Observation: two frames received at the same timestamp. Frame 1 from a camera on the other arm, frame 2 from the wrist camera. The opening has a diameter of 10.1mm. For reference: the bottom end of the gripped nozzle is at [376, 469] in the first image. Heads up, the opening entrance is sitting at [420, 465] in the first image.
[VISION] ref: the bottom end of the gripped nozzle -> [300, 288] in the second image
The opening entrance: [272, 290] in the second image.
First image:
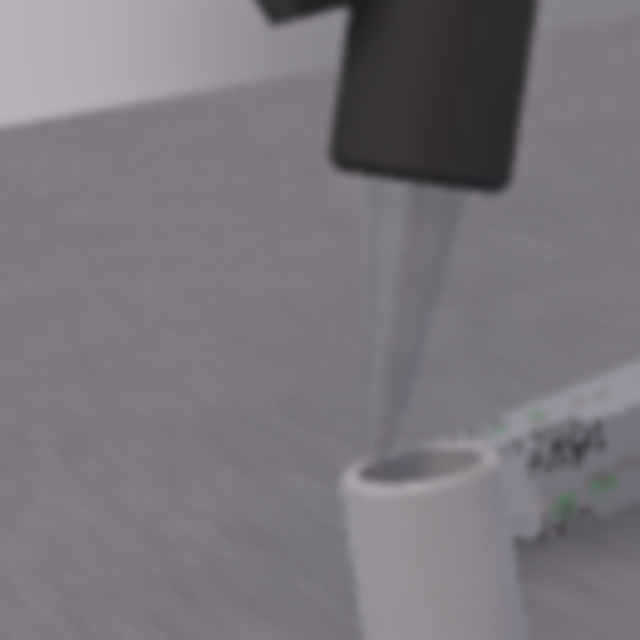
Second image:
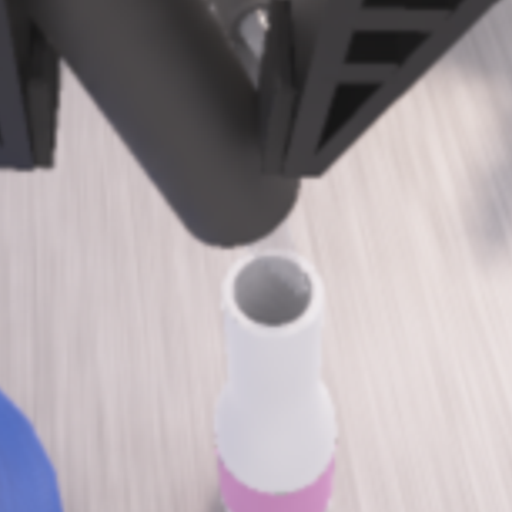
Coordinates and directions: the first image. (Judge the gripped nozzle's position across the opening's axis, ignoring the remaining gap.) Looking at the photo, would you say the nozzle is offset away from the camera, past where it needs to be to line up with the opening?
No

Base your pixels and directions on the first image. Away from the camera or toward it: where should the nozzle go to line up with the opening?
Away from it

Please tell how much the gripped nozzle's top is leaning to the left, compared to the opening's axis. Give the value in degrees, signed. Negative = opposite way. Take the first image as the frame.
-16.6

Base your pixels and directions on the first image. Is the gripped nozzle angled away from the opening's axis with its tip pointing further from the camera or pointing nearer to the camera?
nearer

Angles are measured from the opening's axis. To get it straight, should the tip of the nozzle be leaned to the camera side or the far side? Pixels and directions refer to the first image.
Lean it 6.8° to the far side.
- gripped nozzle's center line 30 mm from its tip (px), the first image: [432, 84]
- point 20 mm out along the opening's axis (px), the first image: [383, 213]
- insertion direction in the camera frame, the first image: [0.14, 0.97, 0.18]
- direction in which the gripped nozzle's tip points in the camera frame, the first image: [-0.14, 0.99, 0.05]
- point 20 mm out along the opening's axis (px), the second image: [270, 195]
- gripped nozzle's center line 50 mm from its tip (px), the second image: [144, 42]
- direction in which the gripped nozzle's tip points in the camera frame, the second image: [0.39, 0.61, 0.69]
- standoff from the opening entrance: 0.04 cm
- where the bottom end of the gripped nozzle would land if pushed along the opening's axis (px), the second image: [300, 290]
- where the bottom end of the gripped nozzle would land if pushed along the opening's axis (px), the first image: [377, 474]
